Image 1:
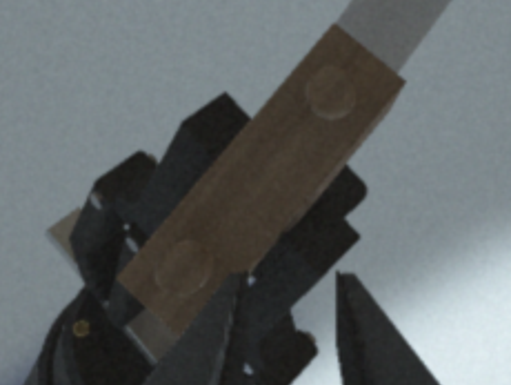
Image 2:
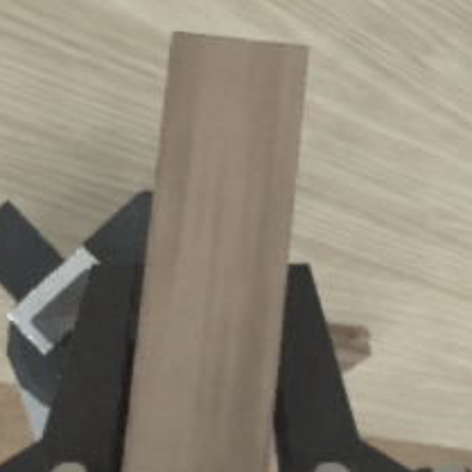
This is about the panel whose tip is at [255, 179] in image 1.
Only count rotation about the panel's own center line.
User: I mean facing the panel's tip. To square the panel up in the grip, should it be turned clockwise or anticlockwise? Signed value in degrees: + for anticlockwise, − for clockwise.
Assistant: -6
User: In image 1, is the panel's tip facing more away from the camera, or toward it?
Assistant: Toward
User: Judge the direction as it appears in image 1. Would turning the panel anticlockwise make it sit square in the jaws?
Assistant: No
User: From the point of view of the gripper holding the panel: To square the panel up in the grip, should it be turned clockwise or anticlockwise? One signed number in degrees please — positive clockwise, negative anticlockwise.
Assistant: -6
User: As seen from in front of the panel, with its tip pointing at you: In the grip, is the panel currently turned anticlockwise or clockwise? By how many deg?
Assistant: 6° anticlockwise
